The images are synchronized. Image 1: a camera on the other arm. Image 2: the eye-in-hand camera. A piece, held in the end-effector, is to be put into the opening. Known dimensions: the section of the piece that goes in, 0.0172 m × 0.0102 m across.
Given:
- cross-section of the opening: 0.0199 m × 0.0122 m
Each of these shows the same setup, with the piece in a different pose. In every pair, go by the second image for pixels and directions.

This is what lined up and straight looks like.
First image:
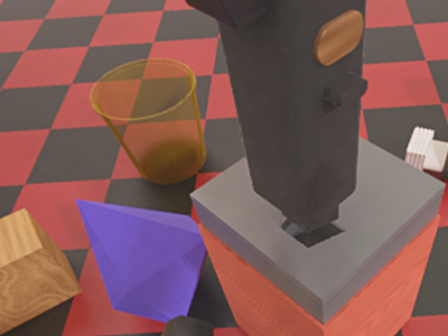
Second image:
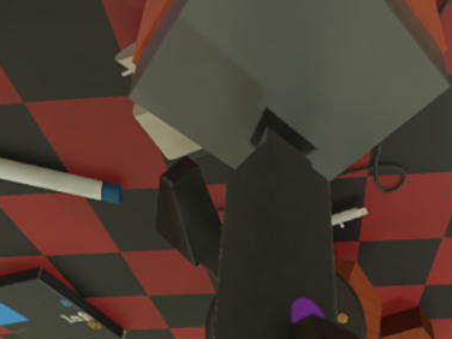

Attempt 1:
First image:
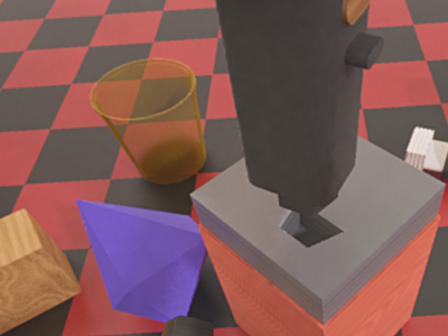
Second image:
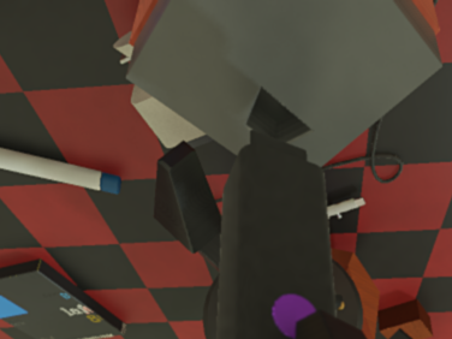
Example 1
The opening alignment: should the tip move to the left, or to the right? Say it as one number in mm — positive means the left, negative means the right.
0
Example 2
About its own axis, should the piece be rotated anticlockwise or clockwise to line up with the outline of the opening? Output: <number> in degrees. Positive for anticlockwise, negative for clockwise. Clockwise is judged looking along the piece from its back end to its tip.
-18
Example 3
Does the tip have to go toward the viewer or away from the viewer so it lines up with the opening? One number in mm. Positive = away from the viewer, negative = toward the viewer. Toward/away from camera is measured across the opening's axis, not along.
-1
